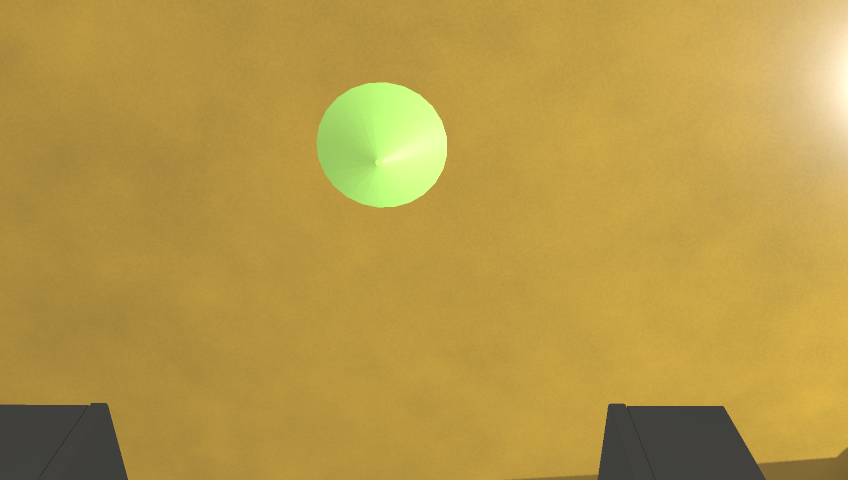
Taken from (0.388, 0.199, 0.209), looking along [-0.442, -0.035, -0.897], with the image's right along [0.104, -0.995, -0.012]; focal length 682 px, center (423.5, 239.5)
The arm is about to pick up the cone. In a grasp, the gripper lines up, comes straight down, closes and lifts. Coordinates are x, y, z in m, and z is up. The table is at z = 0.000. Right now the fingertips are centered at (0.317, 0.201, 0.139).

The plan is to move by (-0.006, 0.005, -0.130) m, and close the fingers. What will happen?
It slips out of the fingers as they lift.

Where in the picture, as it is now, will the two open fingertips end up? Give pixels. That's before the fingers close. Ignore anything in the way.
(278, 173) and (486, 173)
